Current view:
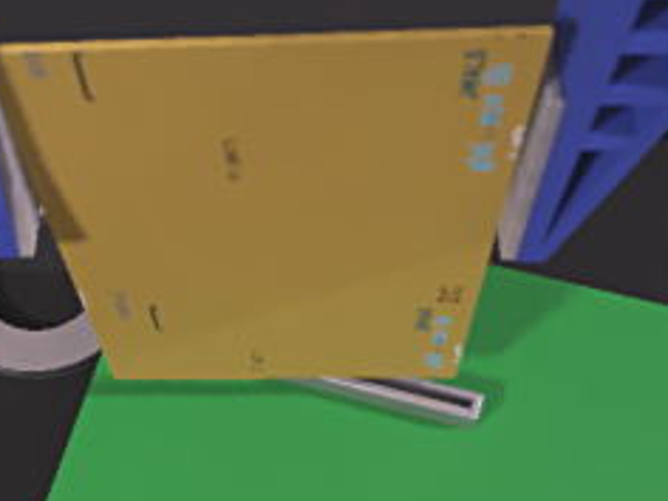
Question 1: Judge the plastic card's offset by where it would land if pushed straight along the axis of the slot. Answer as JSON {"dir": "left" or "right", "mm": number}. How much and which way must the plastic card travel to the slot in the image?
{"dir": "right", "mm": 3.8}

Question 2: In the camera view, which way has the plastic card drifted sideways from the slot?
To the left

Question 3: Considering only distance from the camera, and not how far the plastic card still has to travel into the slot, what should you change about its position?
Move it farther from the camera

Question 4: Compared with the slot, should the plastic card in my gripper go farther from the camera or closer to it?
It should go farther from the camera.

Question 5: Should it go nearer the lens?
No

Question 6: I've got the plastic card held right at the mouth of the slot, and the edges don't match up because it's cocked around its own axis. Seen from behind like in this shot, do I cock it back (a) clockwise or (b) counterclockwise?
a

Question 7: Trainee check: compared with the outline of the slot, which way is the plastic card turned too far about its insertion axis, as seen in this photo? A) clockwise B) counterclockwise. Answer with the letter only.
B

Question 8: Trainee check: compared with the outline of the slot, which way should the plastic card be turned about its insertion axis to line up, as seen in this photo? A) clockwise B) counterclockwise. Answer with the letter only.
A
